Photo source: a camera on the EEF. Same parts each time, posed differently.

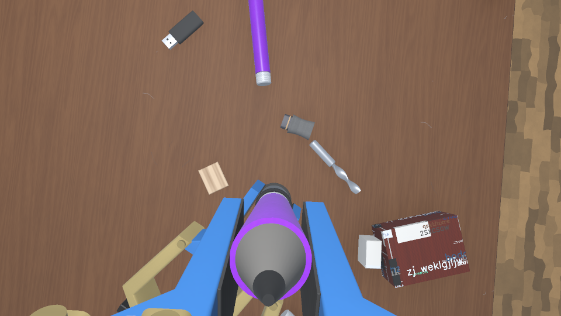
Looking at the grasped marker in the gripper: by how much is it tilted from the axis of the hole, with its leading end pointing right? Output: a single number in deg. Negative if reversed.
0
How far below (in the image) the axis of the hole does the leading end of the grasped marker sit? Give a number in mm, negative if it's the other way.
-0.1
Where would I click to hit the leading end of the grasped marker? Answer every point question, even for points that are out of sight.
(273, 208)
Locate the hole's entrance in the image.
(273, 206)

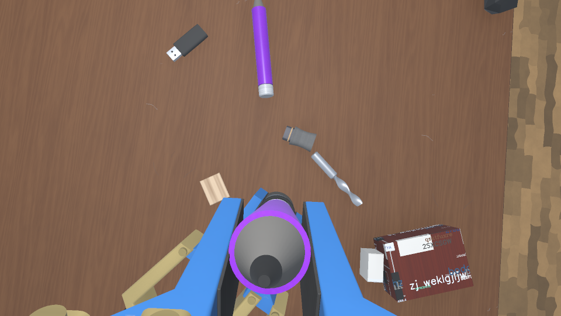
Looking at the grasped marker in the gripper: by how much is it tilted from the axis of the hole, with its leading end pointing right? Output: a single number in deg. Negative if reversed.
1
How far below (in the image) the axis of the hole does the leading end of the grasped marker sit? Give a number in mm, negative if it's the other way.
0.0
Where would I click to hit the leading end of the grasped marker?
(276, 215)
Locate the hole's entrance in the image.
(276, 214)

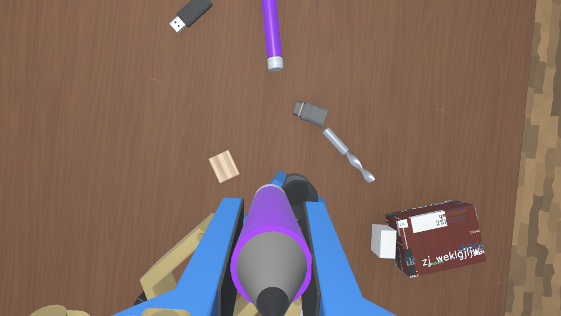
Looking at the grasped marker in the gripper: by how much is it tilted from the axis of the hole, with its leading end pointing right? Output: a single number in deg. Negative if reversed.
-1
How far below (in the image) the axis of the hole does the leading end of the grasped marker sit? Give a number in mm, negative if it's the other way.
0.4
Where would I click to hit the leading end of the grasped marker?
(270, 200)
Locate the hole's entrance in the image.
(298, 199)

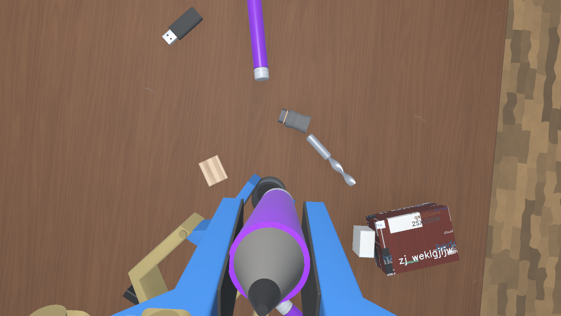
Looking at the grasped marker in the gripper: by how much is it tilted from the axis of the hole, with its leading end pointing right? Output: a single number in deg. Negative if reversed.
1
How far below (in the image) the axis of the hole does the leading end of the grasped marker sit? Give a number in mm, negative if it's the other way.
0.3
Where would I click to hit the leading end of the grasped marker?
(277, 204)
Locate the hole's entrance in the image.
(268, 199)

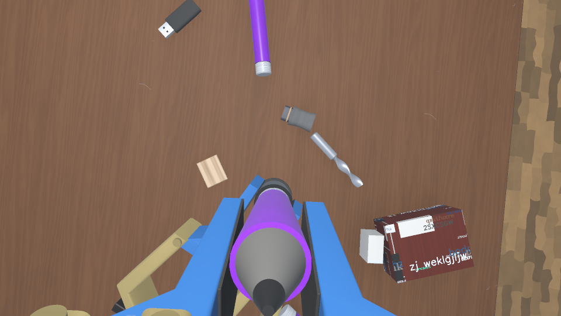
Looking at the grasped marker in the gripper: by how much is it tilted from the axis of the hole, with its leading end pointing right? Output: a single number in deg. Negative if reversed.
0
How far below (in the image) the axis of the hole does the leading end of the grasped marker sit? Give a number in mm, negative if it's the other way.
0.0
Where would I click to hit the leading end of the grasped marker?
(273, 204)
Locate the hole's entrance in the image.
(273, 203)

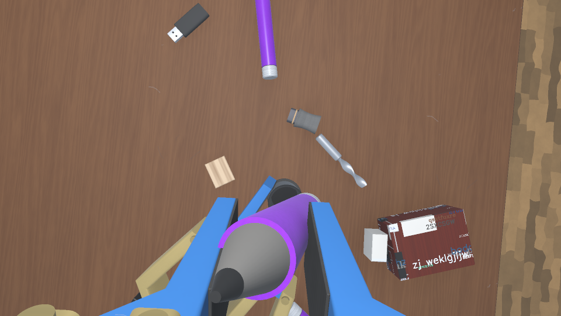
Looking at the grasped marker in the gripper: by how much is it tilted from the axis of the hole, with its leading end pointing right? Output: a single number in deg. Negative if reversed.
11
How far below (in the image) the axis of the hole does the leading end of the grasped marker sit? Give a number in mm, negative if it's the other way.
1.7
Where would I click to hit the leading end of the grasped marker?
(306, 209)
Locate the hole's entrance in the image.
(286, 203)

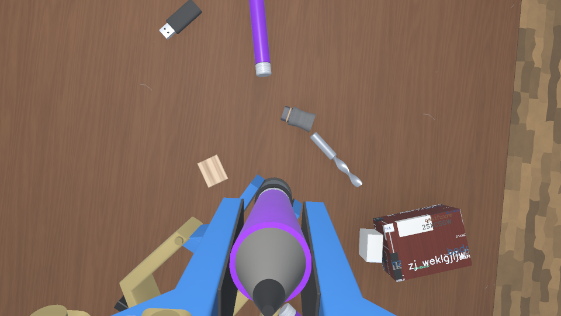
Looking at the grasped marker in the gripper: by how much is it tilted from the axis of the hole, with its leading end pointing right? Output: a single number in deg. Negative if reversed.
0
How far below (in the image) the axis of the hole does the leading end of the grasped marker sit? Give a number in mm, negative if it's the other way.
0.1
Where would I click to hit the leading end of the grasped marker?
(273, 204)
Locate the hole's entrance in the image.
(273, 202)

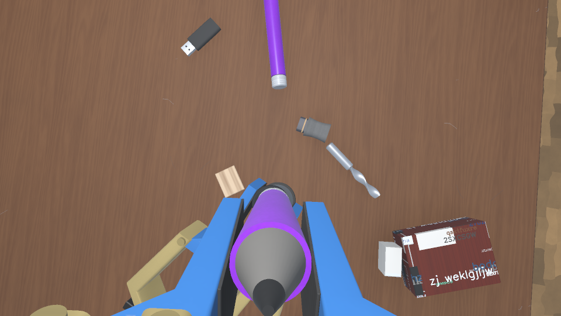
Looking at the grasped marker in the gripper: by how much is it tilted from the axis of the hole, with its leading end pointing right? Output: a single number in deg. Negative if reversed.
-5
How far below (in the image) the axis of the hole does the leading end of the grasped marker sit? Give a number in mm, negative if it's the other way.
-0.3
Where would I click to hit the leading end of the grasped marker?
(273, 204)
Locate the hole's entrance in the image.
(270, 204)
